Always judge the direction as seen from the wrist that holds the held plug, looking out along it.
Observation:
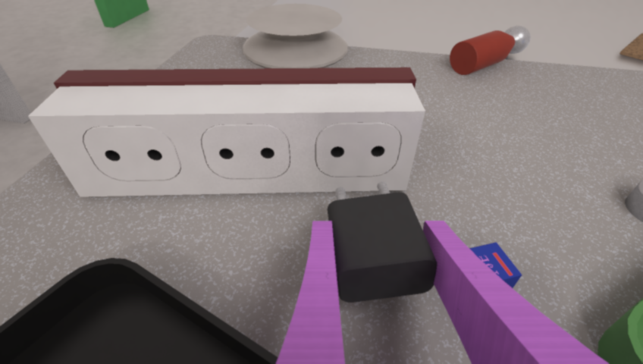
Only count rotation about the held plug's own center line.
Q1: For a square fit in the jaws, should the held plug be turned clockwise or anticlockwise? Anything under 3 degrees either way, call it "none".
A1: clockwise
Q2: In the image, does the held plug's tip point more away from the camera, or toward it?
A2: away
